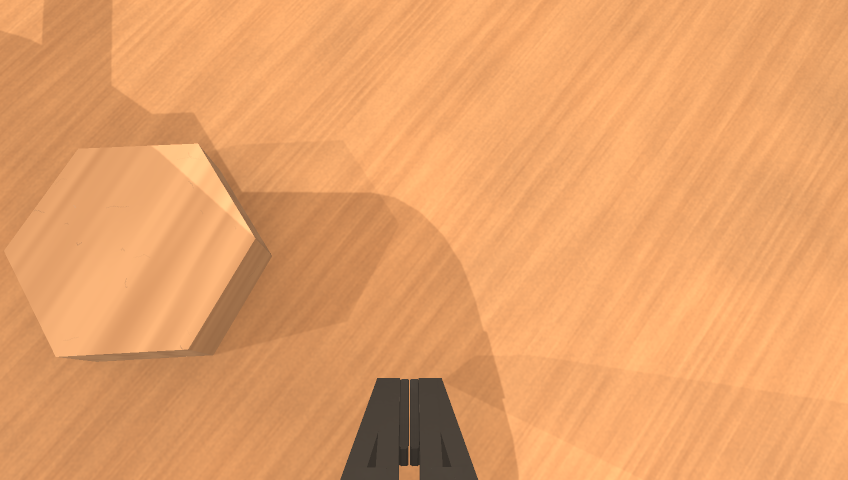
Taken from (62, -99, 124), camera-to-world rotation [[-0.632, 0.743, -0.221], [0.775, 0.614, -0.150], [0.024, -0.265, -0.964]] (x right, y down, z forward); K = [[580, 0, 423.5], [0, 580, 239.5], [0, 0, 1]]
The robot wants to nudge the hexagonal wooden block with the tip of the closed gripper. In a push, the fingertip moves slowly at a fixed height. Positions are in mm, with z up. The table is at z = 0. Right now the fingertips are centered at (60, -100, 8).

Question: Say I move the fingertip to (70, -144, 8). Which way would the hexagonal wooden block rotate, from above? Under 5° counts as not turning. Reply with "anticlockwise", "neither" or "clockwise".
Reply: neither
